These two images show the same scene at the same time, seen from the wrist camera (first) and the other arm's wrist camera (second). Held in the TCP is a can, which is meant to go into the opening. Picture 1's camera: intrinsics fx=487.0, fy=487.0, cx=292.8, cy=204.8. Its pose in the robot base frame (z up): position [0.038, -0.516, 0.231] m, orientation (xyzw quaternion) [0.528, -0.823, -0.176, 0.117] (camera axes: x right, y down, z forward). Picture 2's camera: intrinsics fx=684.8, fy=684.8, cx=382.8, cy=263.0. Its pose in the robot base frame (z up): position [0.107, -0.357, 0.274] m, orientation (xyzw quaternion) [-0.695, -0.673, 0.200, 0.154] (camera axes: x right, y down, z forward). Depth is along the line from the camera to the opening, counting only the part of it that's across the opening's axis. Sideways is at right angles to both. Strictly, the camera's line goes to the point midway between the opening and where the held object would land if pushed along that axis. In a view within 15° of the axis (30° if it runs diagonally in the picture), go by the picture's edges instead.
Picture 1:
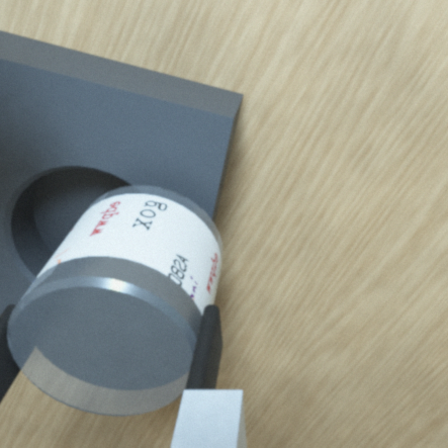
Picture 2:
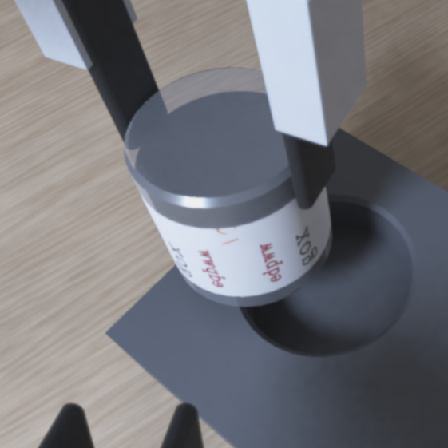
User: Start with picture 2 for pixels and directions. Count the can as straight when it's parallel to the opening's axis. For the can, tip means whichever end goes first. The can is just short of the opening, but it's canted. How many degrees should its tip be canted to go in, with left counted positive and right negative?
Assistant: -3.8°
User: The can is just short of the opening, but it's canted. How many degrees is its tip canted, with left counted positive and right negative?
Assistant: +3.8°
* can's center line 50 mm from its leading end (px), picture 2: (226, 153)
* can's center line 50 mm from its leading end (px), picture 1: (115, 330)
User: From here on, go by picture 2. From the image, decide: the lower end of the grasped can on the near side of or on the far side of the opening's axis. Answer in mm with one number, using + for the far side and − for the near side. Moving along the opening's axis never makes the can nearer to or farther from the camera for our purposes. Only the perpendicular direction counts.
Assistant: 20.4
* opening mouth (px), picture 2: (325, 270)
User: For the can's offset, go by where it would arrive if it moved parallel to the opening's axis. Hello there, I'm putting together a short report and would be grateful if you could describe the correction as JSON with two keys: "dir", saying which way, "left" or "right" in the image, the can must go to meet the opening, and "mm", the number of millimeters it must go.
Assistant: {"dir": "right", "mm": 21.2}
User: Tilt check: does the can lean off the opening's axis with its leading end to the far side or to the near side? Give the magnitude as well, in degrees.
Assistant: near side, 3.2°
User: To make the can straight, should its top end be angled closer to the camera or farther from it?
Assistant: It should be angled closer to the camera.
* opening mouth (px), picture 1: (87, 242)
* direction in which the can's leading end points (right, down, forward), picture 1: [0.00, -0.49, 0.87]
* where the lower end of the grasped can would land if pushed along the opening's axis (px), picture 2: (258, 248)
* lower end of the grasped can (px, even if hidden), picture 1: (152, 246)
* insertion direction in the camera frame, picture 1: [-0.01, -0.41, 0.91]
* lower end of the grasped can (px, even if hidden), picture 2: (255, 241)
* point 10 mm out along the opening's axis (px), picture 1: (78, 254)
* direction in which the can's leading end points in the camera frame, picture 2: [0.03, 0.55, 0.83]
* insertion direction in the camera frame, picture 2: [0.07, 0.48, 0.87]
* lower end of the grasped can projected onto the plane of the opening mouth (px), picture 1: (155, 240)
